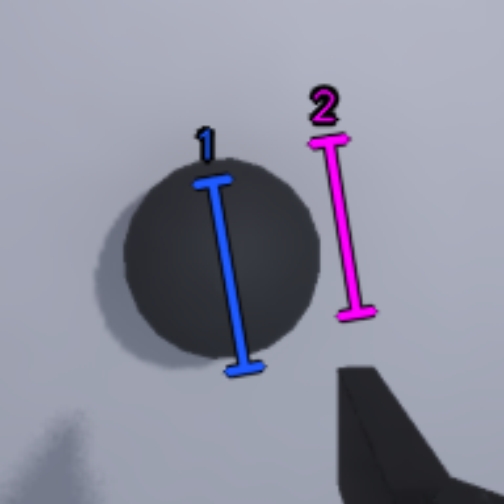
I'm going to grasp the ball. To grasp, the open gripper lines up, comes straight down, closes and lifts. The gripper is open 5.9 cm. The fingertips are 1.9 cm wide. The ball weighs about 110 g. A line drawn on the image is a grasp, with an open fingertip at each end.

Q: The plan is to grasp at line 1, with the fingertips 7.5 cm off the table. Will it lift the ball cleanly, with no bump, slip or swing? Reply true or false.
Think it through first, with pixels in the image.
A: Open fingertips: (212, 181) and (244, 369)
Way in: clear.
Between the pads: nothing. They close 0.6 cm short of it.
Answer: false
